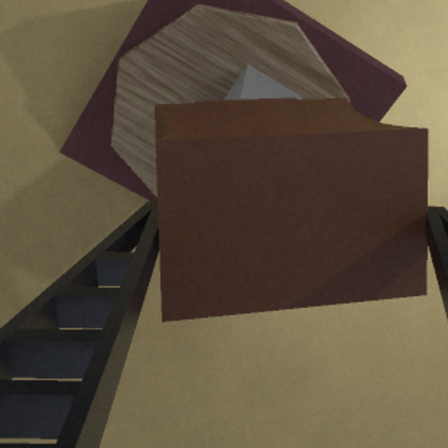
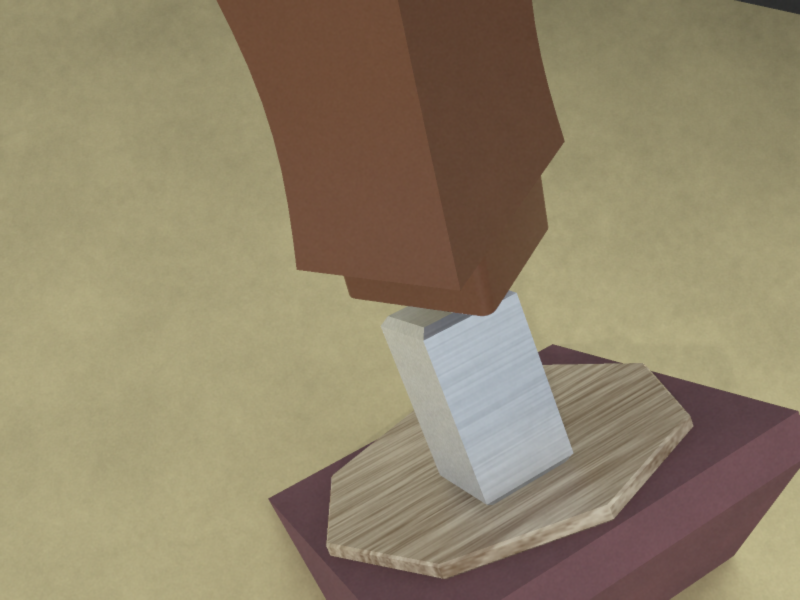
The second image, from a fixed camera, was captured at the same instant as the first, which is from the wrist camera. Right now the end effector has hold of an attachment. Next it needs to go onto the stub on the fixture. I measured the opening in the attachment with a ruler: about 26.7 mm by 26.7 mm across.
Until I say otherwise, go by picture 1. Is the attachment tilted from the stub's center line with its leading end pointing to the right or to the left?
Left
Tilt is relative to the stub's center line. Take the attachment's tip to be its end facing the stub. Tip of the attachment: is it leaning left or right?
Left.
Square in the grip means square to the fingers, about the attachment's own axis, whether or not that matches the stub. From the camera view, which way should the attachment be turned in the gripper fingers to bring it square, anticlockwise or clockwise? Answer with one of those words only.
clockwise
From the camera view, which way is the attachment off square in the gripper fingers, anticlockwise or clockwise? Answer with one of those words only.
anticlockwise
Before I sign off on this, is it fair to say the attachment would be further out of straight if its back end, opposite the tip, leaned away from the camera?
No
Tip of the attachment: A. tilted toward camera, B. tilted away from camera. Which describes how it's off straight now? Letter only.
B
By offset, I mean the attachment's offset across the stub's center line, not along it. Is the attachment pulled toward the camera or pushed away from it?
pulled
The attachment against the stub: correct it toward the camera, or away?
away
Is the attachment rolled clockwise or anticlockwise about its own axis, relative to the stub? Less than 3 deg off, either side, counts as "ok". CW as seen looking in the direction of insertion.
Anticlockwise
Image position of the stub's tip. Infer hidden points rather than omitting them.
[250, 155]
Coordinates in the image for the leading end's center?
[247, 153]
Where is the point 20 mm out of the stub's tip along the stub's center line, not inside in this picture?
[245, 185]
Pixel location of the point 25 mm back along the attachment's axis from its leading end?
[259, 169]
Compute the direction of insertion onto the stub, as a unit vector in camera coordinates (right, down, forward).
[0.00, -0.39, 0.92]
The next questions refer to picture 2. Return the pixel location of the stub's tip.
[443, 302]
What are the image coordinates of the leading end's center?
[450, 260]
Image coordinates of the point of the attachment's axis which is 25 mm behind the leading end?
[428, 163]
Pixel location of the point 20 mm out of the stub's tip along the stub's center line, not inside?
[413, 223]
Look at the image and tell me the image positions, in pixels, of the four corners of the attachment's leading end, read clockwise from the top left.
[415, 212], [552, 224], [491, 318], [344, 298]
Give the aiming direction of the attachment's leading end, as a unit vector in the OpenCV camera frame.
[0.21, 0.80, 0.57]
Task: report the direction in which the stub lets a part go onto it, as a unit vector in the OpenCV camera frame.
[0.35, 0.90, 0.25]
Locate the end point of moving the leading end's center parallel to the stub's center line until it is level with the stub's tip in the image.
[464, 298]
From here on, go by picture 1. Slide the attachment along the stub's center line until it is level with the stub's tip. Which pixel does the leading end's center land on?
[249, 140]
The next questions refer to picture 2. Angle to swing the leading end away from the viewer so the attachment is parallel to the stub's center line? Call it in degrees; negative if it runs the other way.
-20
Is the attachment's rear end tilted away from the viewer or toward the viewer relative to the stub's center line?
Toward
